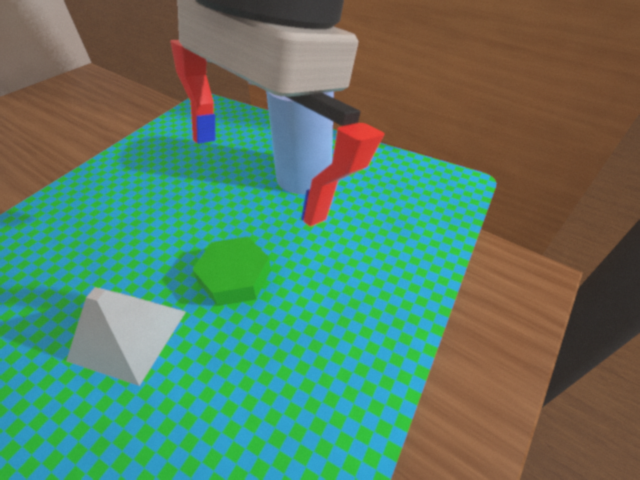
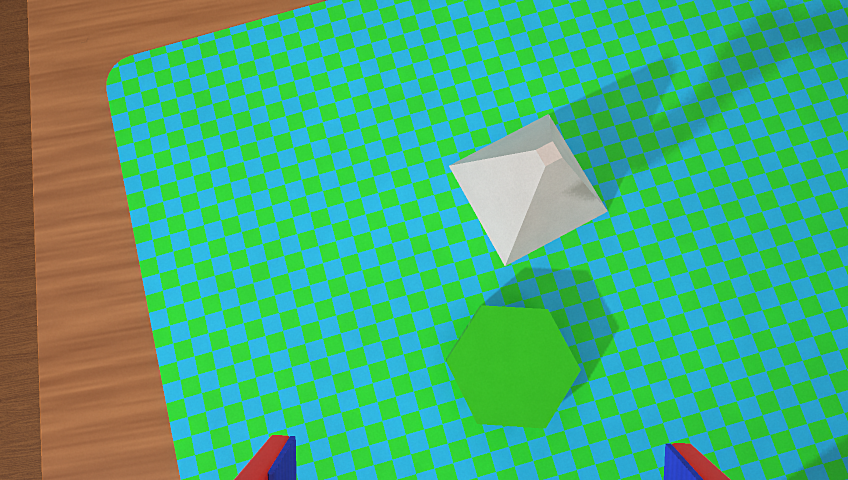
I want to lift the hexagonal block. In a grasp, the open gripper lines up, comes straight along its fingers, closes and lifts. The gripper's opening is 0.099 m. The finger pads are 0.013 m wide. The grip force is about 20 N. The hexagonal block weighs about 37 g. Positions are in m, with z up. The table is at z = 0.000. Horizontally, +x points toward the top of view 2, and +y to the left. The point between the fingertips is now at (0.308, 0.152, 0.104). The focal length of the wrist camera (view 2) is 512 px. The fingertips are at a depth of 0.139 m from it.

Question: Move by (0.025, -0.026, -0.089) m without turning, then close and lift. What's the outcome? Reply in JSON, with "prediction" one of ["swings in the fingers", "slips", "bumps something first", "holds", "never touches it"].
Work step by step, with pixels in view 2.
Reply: Open fingertips: (411, 349) and (633, 352)
Their height above the table: 0.015 m
Way in: clear.
The fingers overlap it by 0.004 m from their tips.
Width at the pads: 0.058 m
Once gripped, the pads press on it about 15° from head-on.
Weight: about 37 g
Center of mass: (510, 364)
The pads can hold that.
Answer: {"prediction": "holds"}

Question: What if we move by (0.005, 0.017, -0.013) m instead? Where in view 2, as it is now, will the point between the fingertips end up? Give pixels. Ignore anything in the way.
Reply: (417, 430)

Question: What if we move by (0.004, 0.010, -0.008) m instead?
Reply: (441, 438)

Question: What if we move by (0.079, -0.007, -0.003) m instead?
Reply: (497, 181)

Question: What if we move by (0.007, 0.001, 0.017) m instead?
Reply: (479, 448)

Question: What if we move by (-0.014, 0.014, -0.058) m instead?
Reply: (430, 461)

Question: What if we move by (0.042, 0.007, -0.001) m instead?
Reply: (451, 304)

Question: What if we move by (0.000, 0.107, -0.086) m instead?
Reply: (222, 408)
